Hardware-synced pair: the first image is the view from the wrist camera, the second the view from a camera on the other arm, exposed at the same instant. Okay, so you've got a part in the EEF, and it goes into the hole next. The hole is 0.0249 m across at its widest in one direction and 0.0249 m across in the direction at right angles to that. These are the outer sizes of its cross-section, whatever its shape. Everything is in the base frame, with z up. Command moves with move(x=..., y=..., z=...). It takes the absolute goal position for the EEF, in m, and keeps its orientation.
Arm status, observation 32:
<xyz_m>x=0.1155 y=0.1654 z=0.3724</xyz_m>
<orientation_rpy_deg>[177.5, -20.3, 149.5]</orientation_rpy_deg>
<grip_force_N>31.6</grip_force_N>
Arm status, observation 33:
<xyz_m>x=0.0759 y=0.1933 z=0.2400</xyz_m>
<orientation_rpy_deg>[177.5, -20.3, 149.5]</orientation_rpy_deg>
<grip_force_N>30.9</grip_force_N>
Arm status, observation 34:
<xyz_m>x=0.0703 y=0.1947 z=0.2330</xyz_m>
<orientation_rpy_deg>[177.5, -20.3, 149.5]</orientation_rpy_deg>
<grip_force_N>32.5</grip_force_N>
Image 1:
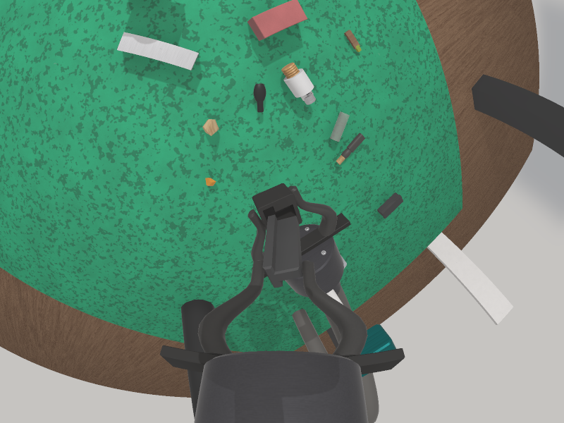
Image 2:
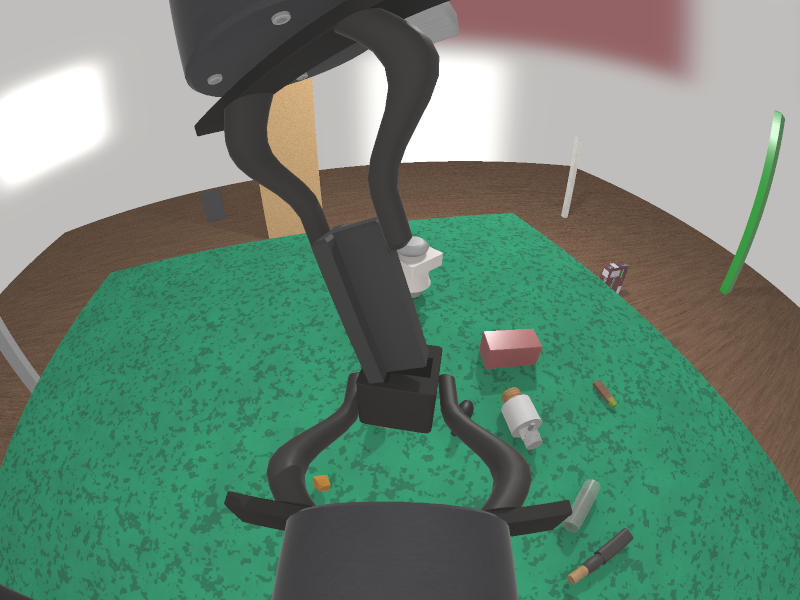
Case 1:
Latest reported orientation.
[177.5, -20.3, 149.5]

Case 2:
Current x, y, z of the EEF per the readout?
x=0.0703 y=0.1947 z=0.2330

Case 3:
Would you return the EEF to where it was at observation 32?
move(x=0.1155, y=0.1654, z=0.3724)
